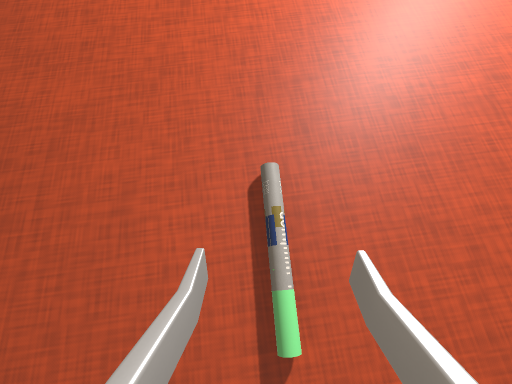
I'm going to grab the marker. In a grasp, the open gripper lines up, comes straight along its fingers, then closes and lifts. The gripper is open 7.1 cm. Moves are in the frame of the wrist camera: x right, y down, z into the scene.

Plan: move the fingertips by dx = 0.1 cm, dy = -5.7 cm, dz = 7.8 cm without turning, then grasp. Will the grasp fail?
Yes.
